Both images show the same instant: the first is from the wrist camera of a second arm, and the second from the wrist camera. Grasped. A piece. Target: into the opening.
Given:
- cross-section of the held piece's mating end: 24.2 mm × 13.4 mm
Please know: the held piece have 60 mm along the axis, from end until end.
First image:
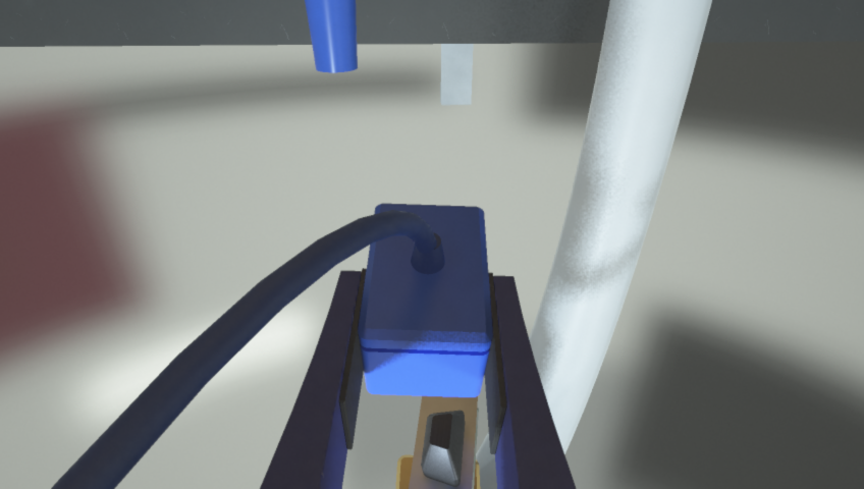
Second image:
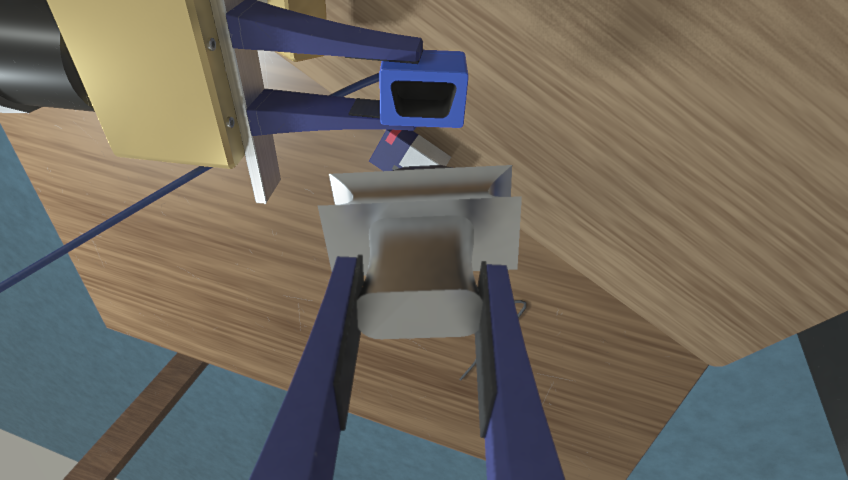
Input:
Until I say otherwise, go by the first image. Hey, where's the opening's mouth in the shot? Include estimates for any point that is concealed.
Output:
[425, 325]

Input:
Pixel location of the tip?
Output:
[440, 430]

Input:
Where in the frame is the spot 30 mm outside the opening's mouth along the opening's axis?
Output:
[423, 383]

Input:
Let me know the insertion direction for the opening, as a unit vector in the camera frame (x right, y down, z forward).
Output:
[0.03, -0.67, -0.74]

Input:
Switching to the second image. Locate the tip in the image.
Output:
[423, 175]

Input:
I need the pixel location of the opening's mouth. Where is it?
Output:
[423, 100]

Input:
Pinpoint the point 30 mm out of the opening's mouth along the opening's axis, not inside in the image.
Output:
[422, 136]

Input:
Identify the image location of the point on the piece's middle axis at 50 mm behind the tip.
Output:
[420, 282]

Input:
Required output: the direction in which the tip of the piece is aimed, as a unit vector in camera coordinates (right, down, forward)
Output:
[0.02, -0.57, 0.82]

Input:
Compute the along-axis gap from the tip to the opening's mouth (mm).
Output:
64.7 mm

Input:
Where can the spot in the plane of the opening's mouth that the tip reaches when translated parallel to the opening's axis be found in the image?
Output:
[424, 85]

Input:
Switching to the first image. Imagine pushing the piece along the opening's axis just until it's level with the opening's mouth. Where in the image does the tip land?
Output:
[452, 324]

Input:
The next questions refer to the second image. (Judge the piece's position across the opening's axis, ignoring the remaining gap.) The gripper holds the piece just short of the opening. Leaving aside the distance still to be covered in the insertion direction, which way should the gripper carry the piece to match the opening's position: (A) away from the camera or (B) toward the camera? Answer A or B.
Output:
A

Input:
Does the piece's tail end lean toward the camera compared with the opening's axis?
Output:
yes

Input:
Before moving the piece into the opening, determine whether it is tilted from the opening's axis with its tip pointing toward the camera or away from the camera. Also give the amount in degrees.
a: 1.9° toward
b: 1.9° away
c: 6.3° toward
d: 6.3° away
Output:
d

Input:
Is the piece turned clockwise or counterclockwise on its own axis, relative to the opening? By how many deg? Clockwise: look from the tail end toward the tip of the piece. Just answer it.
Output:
counterclockwise, 5.9°

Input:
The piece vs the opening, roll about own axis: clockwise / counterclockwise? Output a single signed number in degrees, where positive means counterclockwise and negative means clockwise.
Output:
5.9
